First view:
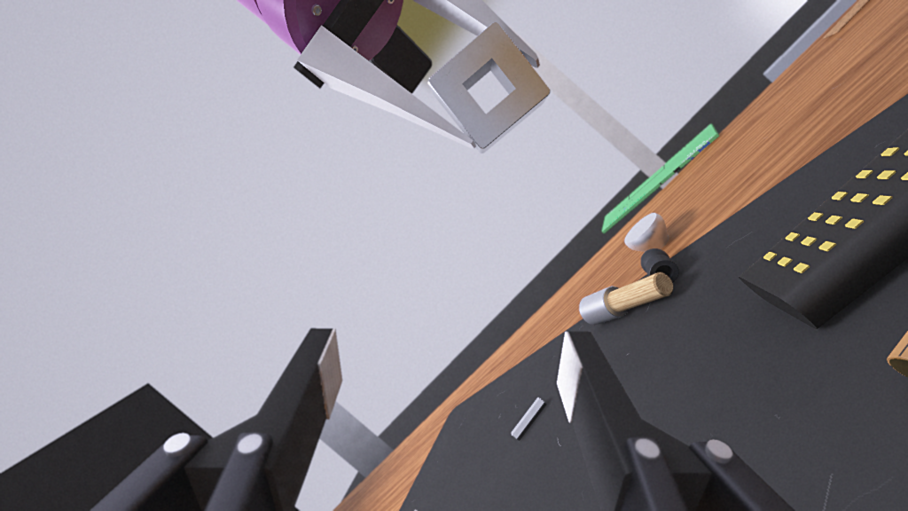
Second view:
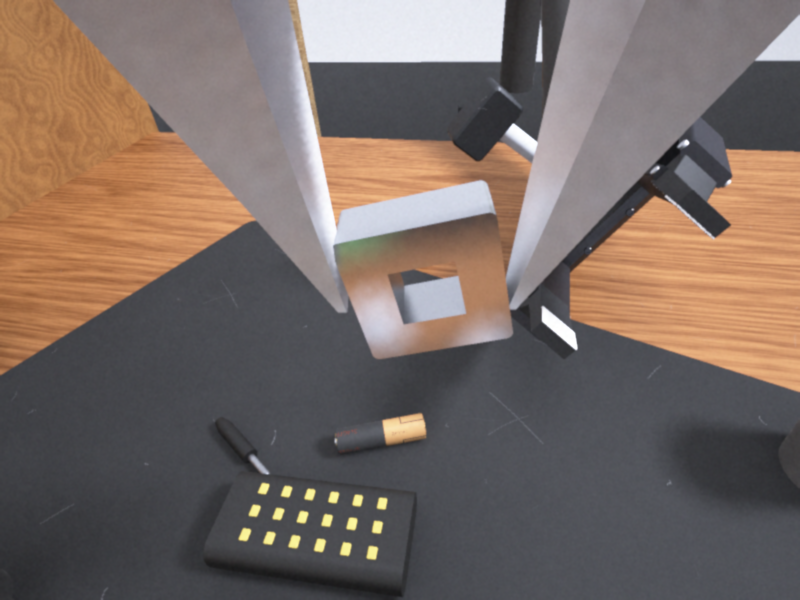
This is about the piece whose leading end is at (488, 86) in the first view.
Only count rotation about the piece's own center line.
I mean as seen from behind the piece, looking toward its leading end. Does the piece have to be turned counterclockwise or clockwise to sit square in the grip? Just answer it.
Clockwise
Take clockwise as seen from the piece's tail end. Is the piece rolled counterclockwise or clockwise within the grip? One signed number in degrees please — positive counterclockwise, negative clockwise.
12
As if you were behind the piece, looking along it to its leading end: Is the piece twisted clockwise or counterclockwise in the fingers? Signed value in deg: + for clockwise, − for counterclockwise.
-12
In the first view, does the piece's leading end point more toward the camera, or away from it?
Toward
